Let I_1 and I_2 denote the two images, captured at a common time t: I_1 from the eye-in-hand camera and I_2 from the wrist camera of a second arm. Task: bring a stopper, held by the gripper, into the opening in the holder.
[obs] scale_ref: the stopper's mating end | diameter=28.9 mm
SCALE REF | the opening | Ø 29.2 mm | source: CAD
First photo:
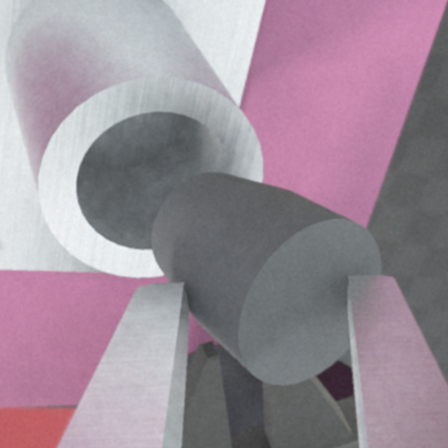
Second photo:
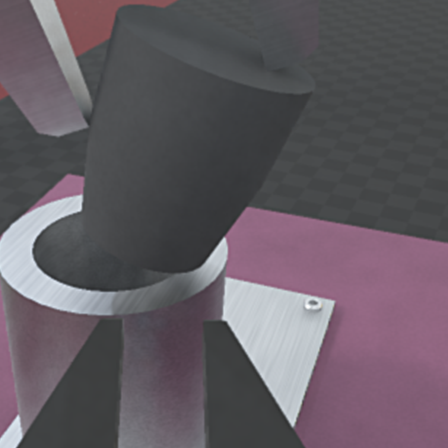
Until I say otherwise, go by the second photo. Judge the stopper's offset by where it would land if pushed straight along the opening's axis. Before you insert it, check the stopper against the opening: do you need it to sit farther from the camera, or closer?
Farther
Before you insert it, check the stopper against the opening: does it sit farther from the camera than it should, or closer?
Closer
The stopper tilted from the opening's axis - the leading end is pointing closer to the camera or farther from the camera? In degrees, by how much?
1° closer
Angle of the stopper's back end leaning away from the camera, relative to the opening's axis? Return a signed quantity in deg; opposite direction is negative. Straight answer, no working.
+1
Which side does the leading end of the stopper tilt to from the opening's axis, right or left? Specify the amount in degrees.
19° left
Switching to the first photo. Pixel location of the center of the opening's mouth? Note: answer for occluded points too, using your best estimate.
[155, 184]
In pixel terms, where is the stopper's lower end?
[203, 228]
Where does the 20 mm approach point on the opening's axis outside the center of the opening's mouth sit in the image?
[182, 242]
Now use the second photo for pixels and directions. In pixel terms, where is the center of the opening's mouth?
[112, 245]
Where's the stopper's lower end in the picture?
[144, 233]
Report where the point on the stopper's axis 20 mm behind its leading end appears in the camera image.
[186, 125]
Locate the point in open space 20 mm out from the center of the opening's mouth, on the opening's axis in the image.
[108, 143]
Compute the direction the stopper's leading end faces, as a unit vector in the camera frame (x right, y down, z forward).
[-0.31, 0.79, 0.53]
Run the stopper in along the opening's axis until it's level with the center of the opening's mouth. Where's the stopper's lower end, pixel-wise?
[145, 268]
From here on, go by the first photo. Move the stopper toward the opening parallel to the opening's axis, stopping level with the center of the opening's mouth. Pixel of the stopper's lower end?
[194, 209]
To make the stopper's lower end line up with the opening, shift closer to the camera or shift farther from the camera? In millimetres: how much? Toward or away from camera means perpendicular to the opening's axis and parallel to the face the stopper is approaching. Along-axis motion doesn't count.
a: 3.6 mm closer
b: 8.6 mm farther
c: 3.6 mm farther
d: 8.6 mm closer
d
